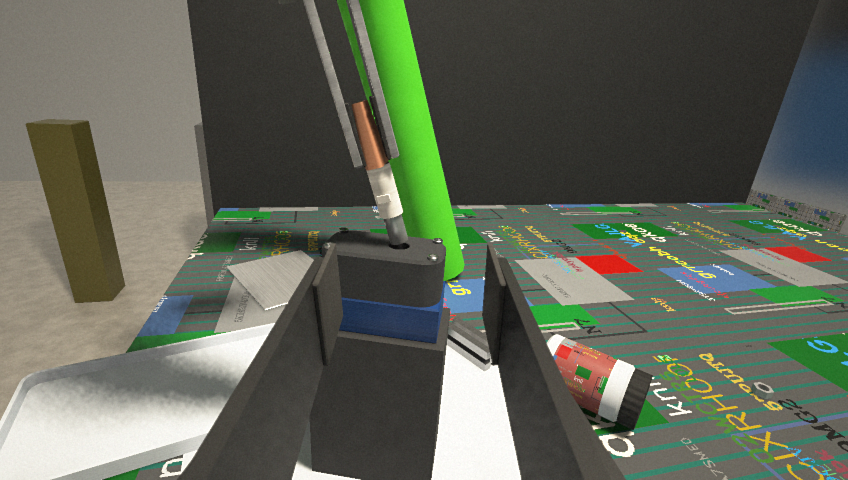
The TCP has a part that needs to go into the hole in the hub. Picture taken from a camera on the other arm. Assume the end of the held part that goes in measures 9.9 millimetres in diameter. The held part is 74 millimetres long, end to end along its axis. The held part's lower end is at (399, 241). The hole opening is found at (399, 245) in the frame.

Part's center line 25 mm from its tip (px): (387, 197)
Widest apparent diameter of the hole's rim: 21 px
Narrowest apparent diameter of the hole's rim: 8 px
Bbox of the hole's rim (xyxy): [388, 241, 409, 249]
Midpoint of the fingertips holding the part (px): (376, 160)
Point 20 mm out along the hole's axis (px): (400, 210)
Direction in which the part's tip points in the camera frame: [0.24, 0.90, 0.37]
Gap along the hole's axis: 2.4 mm
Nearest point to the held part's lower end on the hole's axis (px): (399, 241)
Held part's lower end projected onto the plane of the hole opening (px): (399, 245)
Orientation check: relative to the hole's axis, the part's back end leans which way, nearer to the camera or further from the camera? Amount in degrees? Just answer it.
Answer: 0°
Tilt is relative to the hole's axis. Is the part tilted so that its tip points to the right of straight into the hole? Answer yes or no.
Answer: yes
